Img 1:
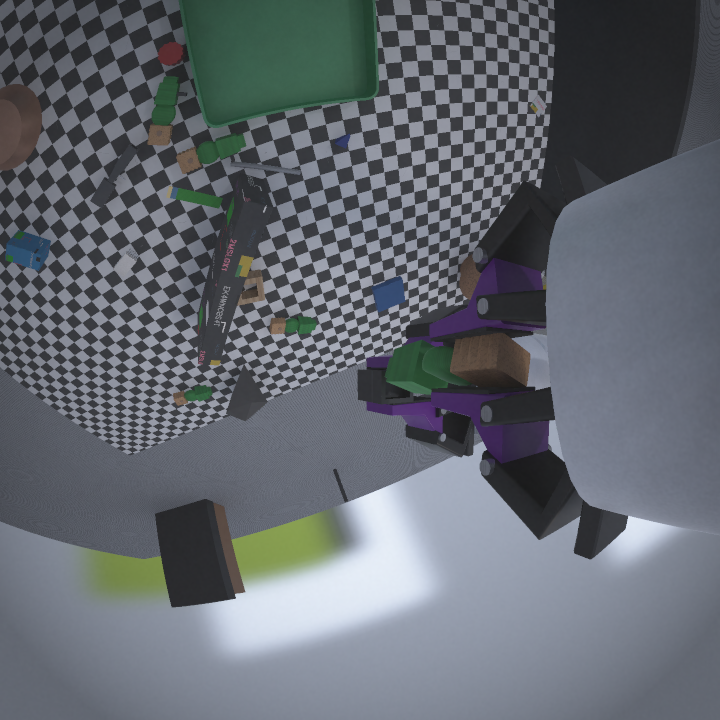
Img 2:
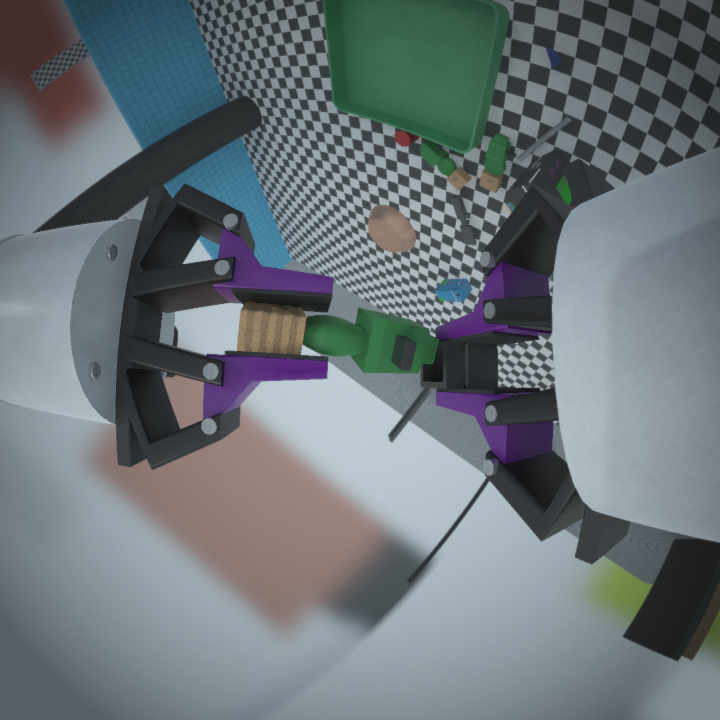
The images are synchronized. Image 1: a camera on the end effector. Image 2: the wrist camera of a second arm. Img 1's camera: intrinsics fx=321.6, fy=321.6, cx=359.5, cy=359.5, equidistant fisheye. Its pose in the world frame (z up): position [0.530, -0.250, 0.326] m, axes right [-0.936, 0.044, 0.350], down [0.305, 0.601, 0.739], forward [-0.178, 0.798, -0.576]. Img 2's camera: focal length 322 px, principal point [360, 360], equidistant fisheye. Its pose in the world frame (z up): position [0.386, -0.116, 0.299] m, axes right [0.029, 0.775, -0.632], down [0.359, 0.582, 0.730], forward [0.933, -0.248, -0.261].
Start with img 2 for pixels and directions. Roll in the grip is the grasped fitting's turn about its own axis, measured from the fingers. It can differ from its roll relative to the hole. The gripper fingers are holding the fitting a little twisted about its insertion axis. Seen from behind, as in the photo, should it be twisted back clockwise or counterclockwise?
Counterclockwise

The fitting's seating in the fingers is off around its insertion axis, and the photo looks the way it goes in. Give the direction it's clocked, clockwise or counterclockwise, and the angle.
clockwise, 20°

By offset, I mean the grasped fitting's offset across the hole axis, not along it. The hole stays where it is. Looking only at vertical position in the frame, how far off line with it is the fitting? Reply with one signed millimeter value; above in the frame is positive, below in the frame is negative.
+6.6 mm

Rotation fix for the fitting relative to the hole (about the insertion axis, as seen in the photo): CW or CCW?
CCW

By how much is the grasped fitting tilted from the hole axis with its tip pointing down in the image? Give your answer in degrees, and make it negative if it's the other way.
5

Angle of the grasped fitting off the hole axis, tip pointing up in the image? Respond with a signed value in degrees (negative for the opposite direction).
-5

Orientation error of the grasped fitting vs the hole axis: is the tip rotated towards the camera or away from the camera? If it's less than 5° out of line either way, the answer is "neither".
neither

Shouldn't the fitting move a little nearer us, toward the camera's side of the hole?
Yes

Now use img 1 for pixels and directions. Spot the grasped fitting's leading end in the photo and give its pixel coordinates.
[396, 372]

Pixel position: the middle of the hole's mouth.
[398, 386]

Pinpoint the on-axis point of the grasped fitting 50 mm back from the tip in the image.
[481, 363]

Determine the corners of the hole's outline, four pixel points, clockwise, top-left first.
[385, 375], [410, 374], [409, 397], [385, 399]

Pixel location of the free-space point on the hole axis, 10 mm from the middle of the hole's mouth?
[411, 387]

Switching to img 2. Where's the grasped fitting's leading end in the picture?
[429, 346]

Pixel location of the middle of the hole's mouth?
[432, 365]

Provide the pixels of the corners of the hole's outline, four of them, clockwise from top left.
[422, 351], [442, 348], [442, 381], [423, 381]

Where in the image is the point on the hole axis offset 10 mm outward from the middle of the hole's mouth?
[406, 365]

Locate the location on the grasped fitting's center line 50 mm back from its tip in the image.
[285, 328]

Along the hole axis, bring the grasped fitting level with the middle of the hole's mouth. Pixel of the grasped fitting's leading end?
[430, 346]

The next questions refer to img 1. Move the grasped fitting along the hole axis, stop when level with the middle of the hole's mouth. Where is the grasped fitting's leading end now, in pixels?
[395, 372]

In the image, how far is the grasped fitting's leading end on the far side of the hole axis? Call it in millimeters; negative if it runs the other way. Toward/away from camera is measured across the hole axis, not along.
-1.9
